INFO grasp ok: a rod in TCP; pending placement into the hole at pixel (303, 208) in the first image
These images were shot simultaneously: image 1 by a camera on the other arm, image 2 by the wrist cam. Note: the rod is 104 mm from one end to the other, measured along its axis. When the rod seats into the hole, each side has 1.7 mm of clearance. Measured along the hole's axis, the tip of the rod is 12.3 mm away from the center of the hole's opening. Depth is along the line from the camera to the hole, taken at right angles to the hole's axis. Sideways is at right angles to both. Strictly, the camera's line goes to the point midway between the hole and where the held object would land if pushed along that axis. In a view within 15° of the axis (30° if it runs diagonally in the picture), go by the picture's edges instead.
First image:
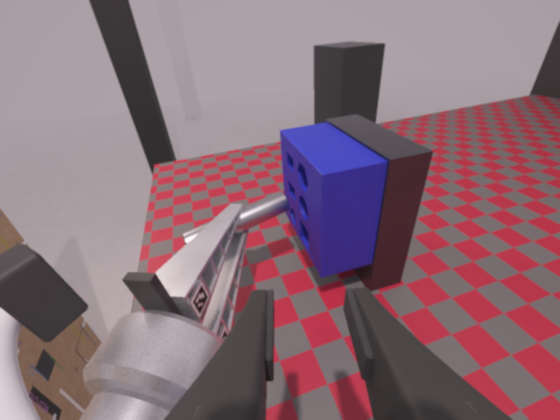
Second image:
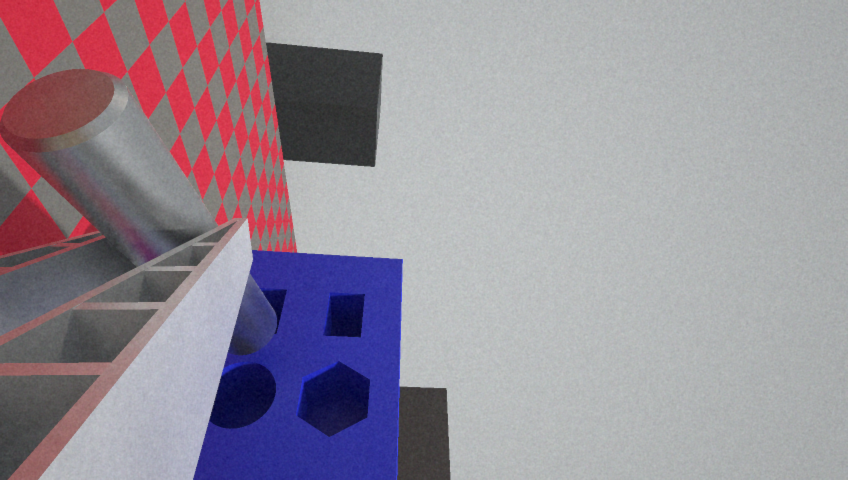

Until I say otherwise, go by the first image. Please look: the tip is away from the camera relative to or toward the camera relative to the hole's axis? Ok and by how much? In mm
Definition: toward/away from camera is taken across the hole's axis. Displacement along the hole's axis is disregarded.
15.6 mm away
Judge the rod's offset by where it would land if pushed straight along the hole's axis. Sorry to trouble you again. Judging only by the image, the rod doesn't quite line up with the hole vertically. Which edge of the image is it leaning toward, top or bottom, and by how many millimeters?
Top, 11.3 mm
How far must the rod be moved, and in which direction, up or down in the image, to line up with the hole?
11.3 mm down
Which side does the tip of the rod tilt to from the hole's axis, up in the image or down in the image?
Up
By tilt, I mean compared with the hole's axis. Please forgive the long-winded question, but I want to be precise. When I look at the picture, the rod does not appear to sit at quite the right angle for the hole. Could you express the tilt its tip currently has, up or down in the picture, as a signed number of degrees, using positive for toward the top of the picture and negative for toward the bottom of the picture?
+11°
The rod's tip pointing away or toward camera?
away
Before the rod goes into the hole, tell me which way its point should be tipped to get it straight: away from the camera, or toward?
Toward
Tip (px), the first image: (285, 200)
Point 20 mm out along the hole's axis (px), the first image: (283, 212)
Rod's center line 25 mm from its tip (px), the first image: (263, 210)
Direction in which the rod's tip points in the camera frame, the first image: [0.88, -0.39, 0.27]
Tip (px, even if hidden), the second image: (248, 328)
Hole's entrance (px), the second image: (239, 393)
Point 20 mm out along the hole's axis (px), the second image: (228, 365)
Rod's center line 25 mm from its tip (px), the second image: (223, 297)
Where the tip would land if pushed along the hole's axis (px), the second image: (253, 345)
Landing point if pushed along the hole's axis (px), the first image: (296, 197)
